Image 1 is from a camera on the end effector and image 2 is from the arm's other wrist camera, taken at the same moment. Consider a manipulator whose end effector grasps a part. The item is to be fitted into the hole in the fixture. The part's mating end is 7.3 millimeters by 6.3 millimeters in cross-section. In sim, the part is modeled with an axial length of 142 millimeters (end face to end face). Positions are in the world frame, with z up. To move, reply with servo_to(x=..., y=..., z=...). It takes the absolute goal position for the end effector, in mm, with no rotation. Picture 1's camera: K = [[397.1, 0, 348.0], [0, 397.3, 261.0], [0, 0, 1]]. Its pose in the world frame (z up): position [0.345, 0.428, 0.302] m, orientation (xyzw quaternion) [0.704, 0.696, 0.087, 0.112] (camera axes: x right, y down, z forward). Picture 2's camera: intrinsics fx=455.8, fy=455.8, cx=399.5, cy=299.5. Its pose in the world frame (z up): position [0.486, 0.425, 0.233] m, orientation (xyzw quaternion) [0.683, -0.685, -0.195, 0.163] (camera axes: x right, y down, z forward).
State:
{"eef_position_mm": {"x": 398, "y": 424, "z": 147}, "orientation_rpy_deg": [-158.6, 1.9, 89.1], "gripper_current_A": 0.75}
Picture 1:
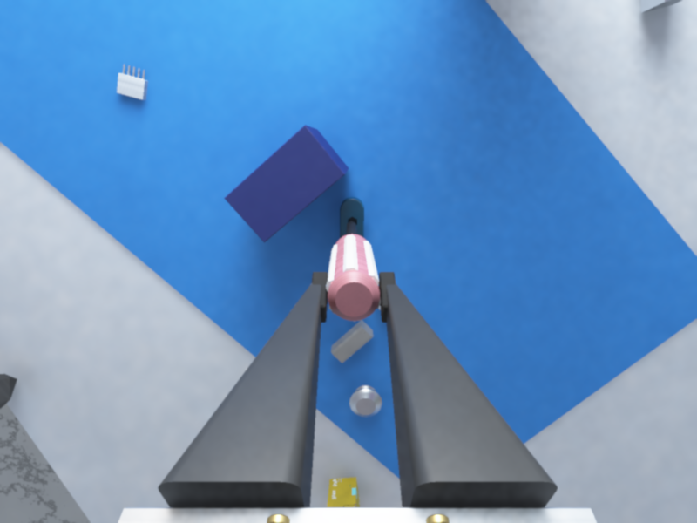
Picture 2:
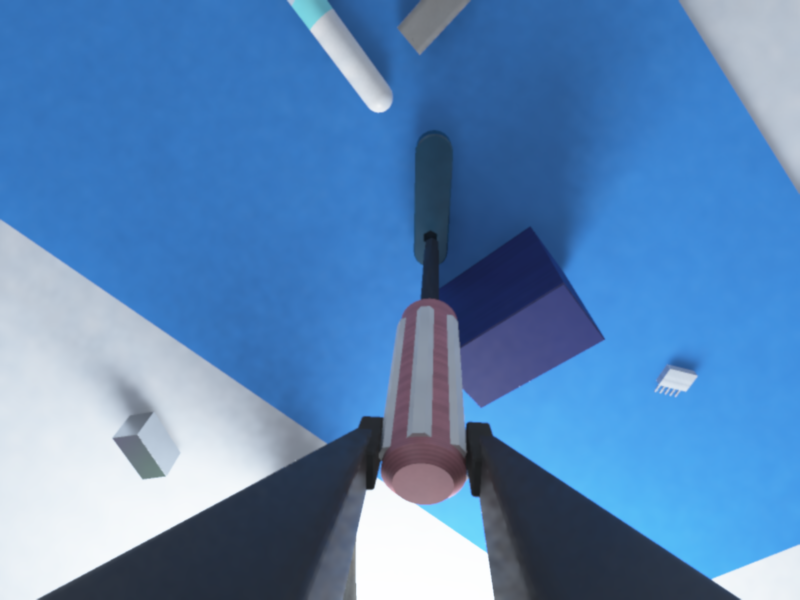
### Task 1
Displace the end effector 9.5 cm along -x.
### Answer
servo_to(x=303, y=424, z=147)

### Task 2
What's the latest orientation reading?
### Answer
[-158.6, 1.9, 89.1]

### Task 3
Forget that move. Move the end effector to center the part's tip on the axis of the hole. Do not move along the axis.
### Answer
servo_to(x=397, y=425, z=147)
